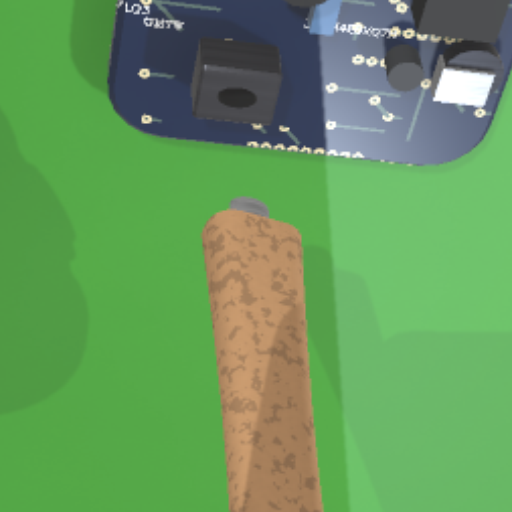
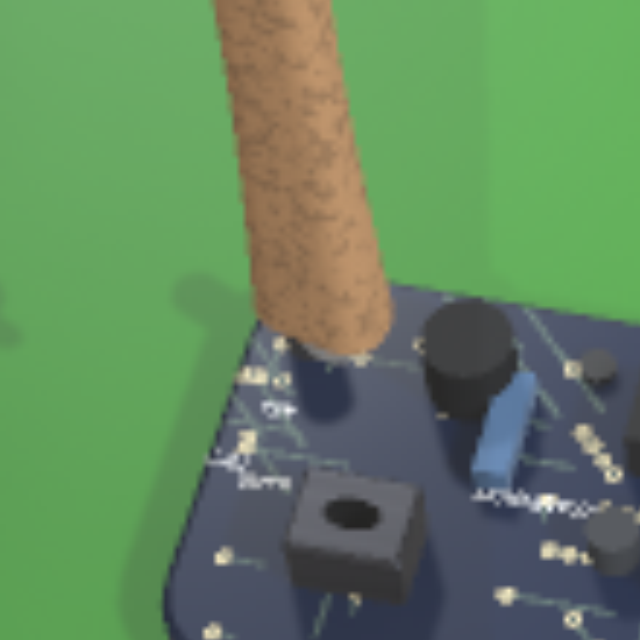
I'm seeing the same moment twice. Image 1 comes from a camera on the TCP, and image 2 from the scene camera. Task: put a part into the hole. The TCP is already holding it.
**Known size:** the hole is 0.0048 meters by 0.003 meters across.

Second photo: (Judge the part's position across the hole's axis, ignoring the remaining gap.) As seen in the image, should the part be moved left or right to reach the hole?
Left

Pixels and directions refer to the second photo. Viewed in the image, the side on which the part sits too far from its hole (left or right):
Right

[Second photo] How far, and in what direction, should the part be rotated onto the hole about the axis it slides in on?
13 degrees counterclockwise

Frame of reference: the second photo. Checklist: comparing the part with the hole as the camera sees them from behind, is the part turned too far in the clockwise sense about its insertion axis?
Yes

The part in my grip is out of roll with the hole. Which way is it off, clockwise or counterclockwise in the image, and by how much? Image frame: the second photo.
Clockwise, by 13°.

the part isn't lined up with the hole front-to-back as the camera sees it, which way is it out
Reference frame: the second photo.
back, away from the camera

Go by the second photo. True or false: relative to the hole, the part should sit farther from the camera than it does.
False
